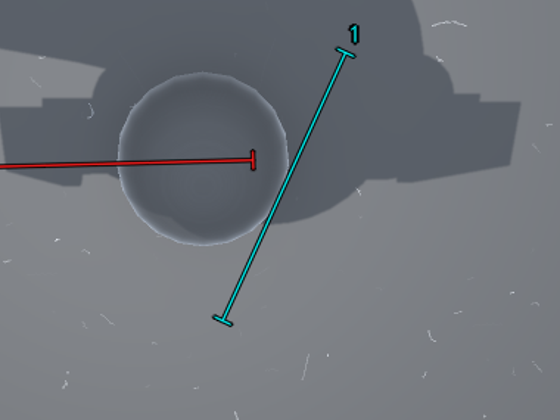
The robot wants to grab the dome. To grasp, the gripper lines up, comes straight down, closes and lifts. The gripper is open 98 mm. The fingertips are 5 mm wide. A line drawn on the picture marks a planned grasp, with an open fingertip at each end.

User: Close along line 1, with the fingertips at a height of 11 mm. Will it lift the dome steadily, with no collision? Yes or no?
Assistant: No
